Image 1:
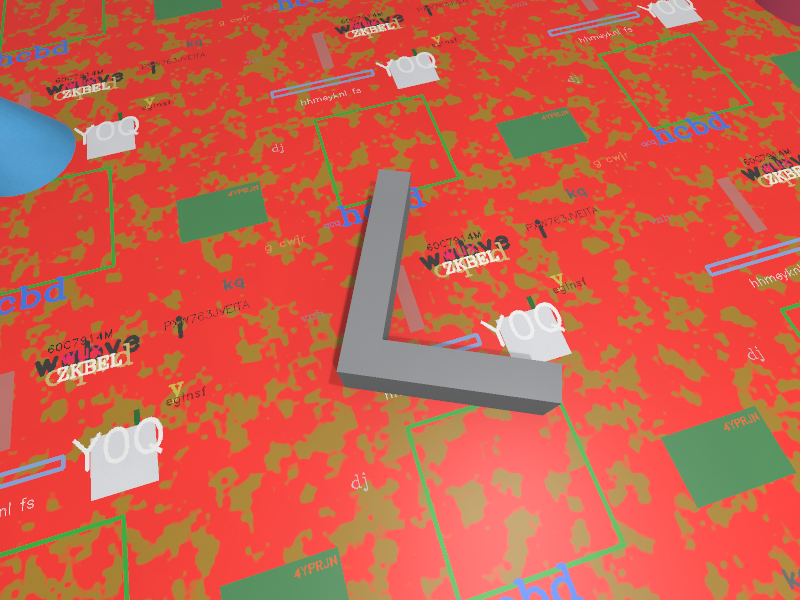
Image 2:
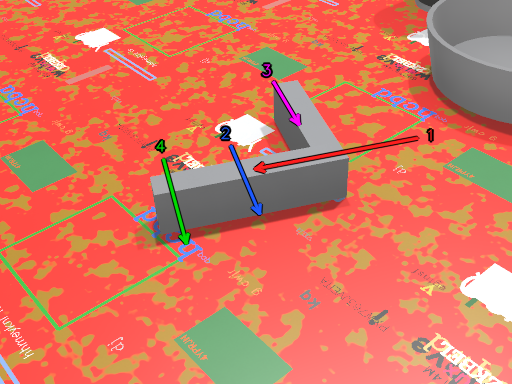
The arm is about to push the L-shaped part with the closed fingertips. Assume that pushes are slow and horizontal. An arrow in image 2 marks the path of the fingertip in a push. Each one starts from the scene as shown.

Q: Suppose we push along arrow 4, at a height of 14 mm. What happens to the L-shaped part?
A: It slides, and turns counterclockwise by about 35° (seen from above).

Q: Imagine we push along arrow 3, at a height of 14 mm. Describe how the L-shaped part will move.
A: It slides, and turns clockwise by about 15° (seen from above).
